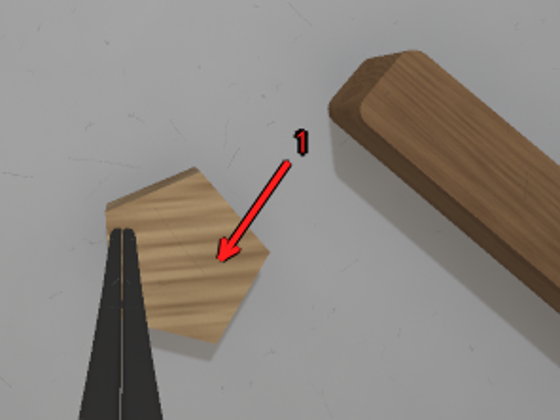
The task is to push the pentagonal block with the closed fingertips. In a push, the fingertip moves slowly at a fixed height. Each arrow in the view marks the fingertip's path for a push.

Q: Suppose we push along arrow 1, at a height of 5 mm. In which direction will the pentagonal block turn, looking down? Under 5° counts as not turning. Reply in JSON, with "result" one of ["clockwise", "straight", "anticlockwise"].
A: {"result": "clockwise"}
